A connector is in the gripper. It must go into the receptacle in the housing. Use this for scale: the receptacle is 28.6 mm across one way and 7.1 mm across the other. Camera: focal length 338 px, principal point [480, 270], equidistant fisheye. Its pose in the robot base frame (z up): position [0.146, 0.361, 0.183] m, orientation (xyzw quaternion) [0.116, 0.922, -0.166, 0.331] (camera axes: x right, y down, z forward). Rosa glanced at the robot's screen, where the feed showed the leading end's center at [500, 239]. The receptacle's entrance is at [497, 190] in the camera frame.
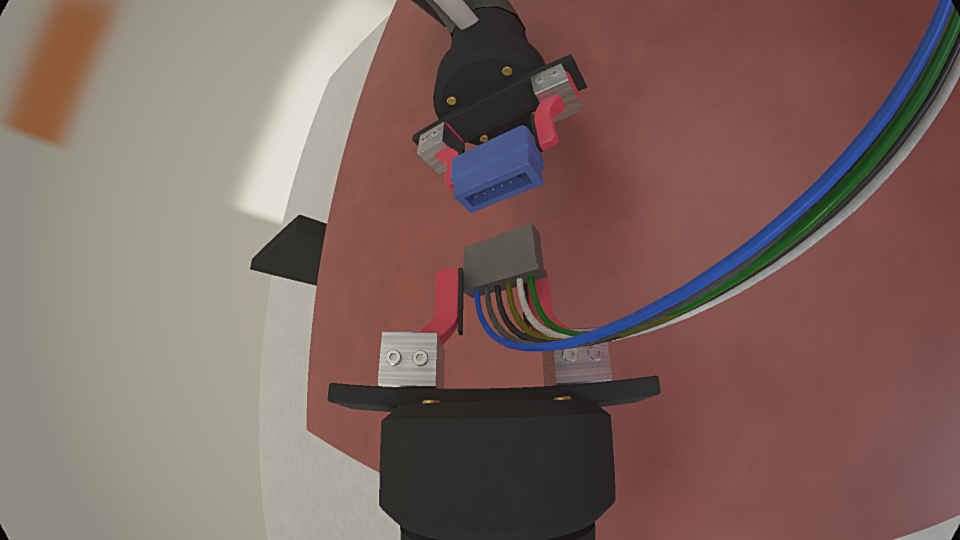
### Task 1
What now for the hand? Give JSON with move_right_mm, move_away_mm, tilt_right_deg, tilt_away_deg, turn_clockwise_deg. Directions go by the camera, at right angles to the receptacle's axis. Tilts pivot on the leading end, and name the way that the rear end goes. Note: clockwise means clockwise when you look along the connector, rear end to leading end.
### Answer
{"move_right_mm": -0.1, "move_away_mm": 0.1, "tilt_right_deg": 0, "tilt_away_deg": 0, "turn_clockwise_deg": 0}
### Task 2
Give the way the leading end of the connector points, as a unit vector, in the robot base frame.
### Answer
[0.00, -0.99, -0.14]
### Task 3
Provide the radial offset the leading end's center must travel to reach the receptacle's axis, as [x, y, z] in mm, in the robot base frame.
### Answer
[0.1, 0.0, -0.1]
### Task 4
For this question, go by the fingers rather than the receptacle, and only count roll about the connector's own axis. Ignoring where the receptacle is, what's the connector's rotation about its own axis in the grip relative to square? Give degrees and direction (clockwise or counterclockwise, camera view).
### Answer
32° counterclockwise
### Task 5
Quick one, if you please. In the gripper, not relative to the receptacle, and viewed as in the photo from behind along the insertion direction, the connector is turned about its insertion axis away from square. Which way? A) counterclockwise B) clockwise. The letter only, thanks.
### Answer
A
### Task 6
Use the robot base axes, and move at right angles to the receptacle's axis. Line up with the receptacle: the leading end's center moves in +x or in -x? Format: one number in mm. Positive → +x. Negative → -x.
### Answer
+0.1
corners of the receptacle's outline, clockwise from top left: [464, 198], [525, 172], [532, 182], [473, 207]
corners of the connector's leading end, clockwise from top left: [463, 247], [531, 222], [539, 232], [473, 254]
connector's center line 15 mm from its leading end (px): [502, 275]
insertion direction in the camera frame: [-0.01, -0.88, 0.48]
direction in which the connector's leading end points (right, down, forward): [-0.01, -0.88, 0.48]
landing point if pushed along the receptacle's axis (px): [497, 190]
